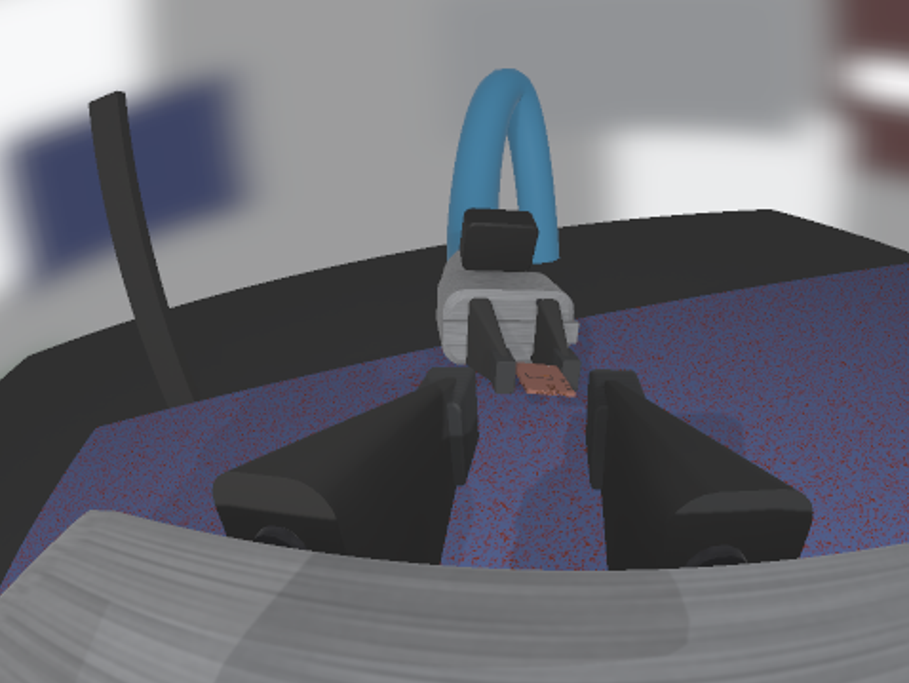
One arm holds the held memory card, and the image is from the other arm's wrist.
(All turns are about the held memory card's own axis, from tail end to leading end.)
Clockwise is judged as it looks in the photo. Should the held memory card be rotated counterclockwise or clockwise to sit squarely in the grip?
counterclockwise
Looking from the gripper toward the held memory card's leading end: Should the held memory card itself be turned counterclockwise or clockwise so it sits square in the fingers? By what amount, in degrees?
clockwise, 7 deg
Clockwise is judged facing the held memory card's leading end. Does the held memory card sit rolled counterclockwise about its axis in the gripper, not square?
no
